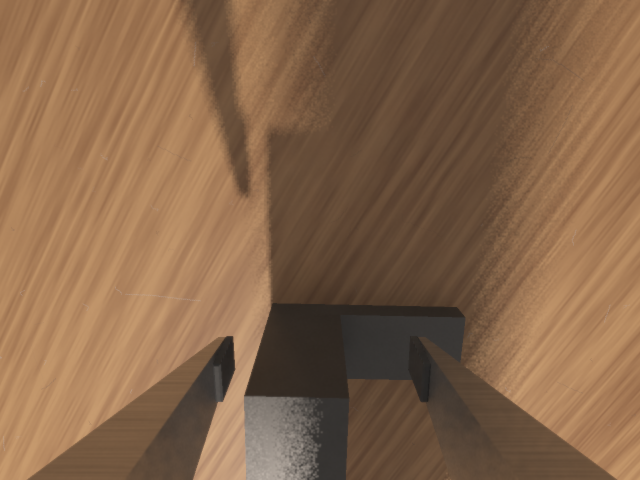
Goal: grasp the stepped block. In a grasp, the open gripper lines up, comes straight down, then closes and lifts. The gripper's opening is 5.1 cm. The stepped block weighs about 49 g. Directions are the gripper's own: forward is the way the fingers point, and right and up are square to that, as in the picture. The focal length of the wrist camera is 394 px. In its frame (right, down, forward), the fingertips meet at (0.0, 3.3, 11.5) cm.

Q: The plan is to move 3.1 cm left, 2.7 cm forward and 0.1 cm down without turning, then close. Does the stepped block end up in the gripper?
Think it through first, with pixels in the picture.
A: Open fingertips: (163, 317) and (305, 317)
Their height above the table: 1.5 cm
Way in: a finger hits the stepped block at (299, 411).
Answer: No
